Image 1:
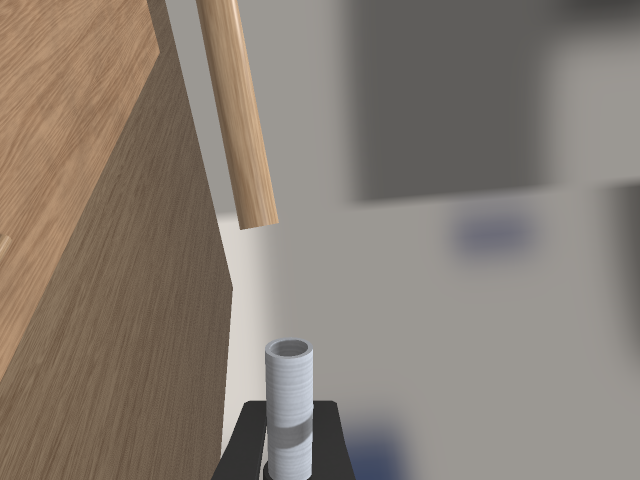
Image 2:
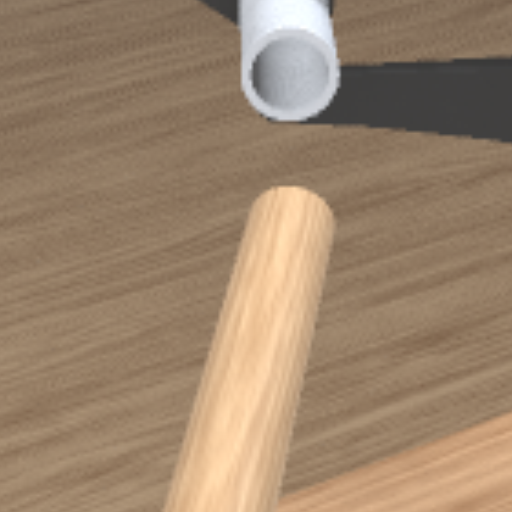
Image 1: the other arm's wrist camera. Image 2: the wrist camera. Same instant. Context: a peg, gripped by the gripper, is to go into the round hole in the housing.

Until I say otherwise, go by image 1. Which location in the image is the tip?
[259, 226]

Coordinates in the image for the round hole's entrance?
[288, 347]

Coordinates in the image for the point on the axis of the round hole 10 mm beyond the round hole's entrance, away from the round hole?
[288, 311]

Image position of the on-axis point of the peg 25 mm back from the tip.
[240, 125]

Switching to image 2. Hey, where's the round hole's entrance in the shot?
[290, 74]

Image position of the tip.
[291, 223]

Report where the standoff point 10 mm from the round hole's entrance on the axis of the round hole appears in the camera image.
[292, 100]

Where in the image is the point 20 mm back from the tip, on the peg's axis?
[264, 330]

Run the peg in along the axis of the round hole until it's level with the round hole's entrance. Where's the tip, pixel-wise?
[283, 125]

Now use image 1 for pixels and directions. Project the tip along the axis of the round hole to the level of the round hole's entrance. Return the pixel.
[263, 346]

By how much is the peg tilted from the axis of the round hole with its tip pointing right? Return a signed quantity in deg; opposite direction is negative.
9

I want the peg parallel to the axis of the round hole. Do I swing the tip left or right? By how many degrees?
9 degrees left

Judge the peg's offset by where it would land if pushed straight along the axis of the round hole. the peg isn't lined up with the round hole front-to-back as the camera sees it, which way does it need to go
forward, toward the camera

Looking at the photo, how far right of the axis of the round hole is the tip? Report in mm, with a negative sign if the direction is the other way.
-6.7

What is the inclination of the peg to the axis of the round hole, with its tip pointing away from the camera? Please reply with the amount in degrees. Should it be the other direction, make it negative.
-11

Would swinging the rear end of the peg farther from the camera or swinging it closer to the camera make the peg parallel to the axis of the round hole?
closer

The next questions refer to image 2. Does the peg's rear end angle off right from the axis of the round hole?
no

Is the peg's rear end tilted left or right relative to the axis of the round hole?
left
